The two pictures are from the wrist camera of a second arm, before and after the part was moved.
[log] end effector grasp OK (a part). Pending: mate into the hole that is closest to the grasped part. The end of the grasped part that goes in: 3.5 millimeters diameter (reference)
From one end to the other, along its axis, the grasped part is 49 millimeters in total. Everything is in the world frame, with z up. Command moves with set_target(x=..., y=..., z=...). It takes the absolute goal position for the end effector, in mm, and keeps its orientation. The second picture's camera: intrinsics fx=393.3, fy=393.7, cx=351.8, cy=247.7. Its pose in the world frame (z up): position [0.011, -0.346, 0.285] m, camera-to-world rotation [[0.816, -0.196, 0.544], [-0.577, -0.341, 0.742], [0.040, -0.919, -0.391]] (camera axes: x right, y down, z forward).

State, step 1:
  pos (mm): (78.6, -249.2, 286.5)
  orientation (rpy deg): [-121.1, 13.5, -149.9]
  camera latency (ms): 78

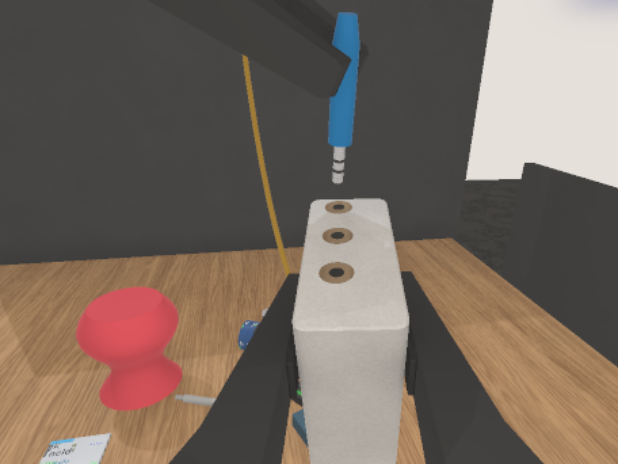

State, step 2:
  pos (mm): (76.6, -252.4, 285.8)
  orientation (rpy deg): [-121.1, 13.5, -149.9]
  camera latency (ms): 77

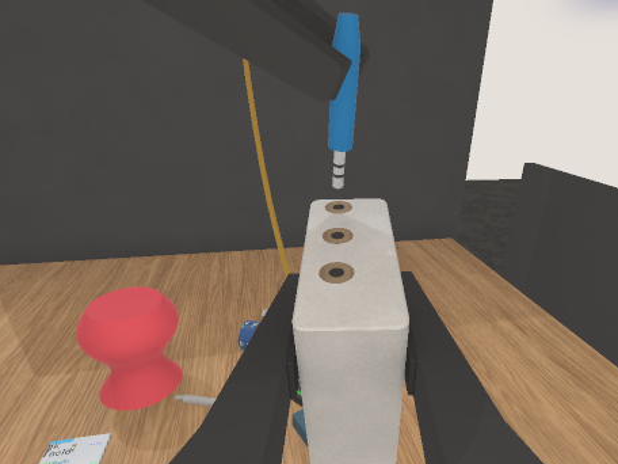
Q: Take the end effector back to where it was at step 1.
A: set_target(x=78.6, y=-249.2, z=286.5)
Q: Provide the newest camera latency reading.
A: 77 ms
